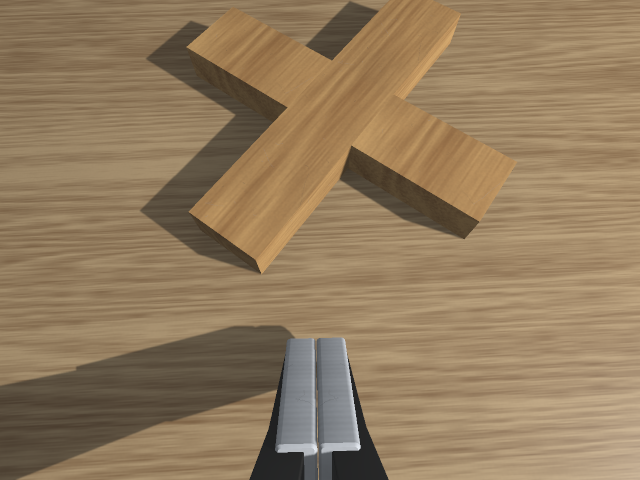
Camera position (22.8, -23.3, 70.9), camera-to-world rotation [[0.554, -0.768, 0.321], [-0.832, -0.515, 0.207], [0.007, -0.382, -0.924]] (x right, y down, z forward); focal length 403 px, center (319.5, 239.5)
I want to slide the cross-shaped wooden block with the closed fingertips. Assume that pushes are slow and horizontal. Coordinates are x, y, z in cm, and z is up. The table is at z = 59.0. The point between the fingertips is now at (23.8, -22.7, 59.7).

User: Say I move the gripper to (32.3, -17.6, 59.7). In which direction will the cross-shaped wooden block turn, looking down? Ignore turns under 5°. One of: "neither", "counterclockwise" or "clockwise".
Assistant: clockwise
